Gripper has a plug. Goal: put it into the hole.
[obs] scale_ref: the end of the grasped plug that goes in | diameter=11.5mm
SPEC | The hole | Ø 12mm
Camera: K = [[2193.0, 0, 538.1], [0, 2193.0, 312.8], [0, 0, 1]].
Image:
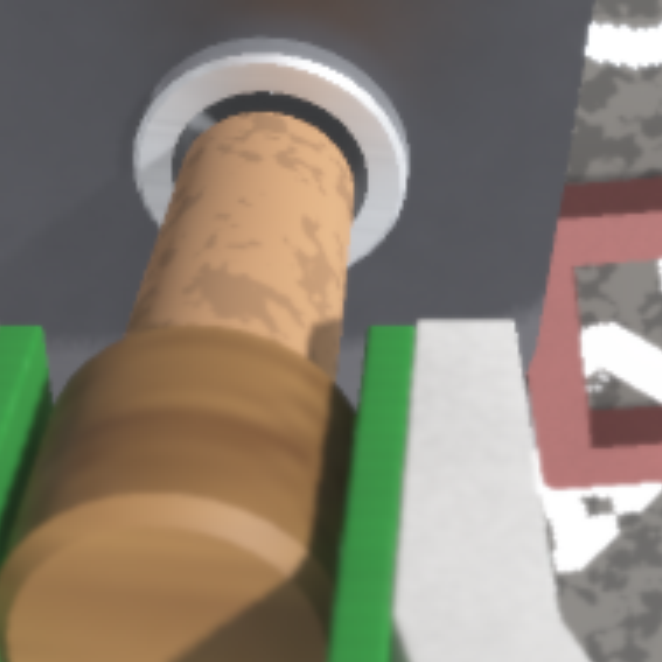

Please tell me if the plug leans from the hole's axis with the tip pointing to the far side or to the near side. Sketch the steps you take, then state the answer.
Tip at (266, 189)
30 mm back along its center line: (202, 489)
If it were straight, that would be at (206, 525)
The difference has a component of 33.5 px to the near side
At about 15.1 px/mm, that's 33.5 / 15.1 = 2.2 mm
Its back end leans asin(2.2 / 30) = 4° that way, so its tip points to the far side
Answer: far side
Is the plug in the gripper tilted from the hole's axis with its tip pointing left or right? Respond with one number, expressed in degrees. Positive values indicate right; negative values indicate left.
1
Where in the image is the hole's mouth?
(269, 176)
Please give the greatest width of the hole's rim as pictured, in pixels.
198
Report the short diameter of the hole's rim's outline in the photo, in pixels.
162
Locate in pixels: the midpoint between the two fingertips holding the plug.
(217, 447)
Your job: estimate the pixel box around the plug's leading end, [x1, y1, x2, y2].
[179, 112, 353, 264]
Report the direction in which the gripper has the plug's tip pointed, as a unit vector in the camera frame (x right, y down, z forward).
[0.00, -0.54, 0.84]
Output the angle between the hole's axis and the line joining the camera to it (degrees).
34
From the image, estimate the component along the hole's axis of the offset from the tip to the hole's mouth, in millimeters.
1.7
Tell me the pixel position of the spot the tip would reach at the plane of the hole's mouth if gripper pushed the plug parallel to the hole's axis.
(269, 174)
